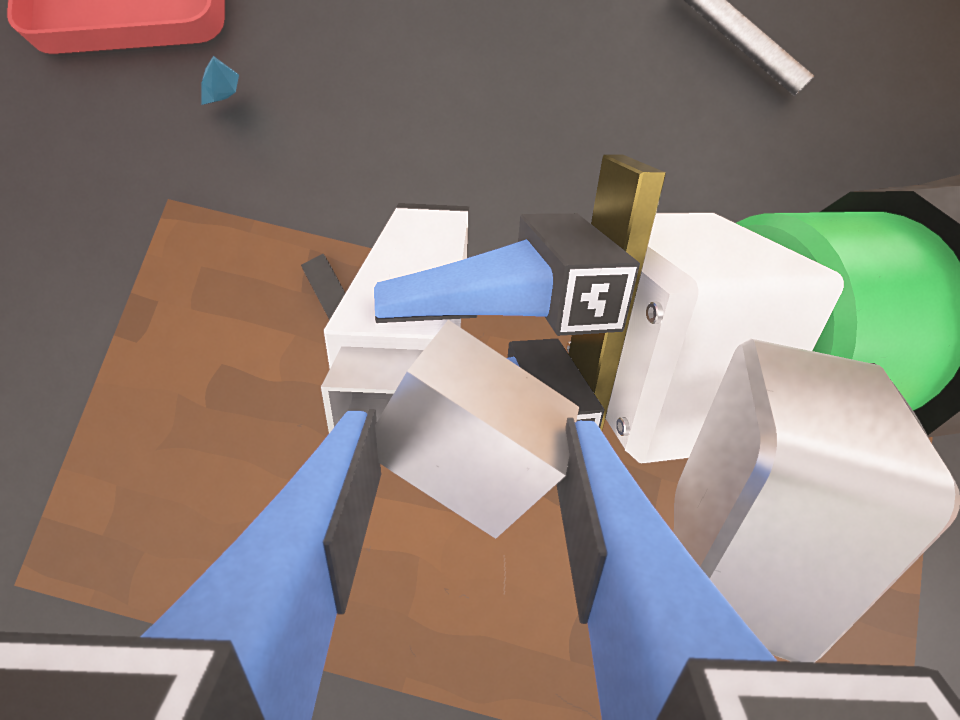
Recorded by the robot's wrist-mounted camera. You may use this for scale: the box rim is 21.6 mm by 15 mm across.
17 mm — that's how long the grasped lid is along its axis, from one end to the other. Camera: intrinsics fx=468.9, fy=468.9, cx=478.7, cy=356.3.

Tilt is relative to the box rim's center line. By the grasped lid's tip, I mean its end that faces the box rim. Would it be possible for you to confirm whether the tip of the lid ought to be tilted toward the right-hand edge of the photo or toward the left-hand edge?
It ought to be tilted toward the left-hand edge.
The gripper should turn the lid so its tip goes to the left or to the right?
So the tip goes to the left.
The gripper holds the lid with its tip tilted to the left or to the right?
The tip is tilted to the right.
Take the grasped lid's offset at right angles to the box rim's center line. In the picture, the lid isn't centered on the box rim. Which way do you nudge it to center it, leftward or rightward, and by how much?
Leftward, 20 mm
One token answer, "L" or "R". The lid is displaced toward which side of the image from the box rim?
R
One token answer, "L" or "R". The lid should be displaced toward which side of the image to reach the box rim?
L
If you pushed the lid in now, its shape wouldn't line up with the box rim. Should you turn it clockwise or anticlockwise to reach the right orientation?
Turn it anticlockwise.
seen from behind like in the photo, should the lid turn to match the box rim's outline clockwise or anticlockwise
anticlockwise
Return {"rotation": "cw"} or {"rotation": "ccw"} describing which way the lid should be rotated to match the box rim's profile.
{"rotation": "ccw"}
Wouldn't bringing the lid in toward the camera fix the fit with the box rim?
No
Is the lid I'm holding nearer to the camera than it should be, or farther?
It's nearer than it should be.
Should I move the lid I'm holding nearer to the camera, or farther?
I should move it farther.
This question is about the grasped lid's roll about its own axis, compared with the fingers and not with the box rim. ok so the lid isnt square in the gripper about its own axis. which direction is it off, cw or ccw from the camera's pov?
cw
